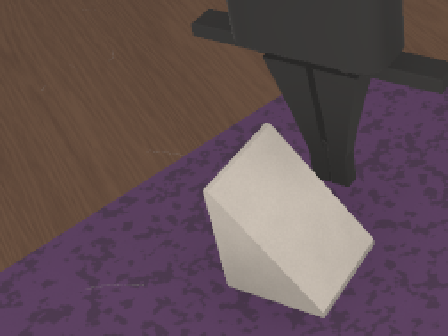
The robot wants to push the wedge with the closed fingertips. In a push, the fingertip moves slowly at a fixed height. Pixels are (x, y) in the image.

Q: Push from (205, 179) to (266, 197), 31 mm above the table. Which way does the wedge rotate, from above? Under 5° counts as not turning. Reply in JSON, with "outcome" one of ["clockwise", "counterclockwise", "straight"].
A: {"outcome": "straight"}

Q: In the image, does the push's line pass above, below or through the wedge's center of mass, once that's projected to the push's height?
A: Through it

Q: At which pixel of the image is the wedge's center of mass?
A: (282, 229)

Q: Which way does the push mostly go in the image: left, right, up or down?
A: right
